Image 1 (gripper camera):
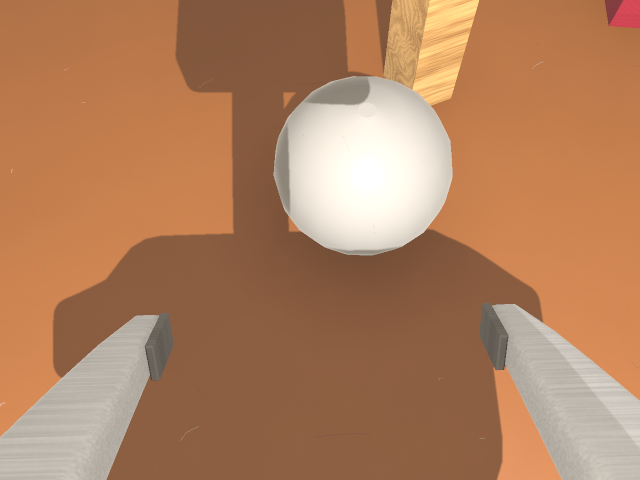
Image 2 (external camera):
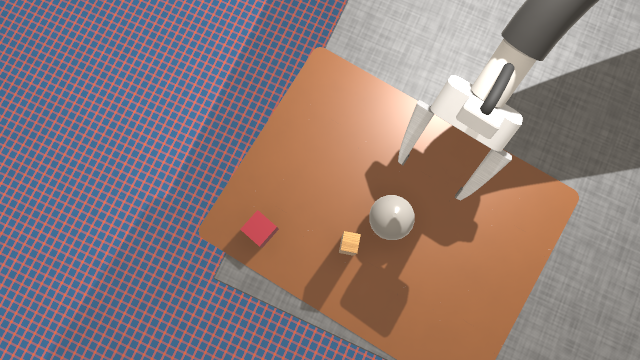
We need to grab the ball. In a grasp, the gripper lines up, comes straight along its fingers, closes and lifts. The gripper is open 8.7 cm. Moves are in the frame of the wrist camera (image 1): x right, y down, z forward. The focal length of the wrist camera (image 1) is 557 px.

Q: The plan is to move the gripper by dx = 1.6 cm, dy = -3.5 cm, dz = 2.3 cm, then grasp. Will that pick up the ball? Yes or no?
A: No

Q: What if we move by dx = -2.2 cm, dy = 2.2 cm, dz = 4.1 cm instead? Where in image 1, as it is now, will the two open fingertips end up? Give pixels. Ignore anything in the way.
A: [139, 372] and [384, 364]

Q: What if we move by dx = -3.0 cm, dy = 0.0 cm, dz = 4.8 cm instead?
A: [124, 307] and [361, 300]

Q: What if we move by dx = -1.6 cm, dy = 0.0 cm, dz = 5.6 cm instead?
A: [168, 305] and [396, 298]
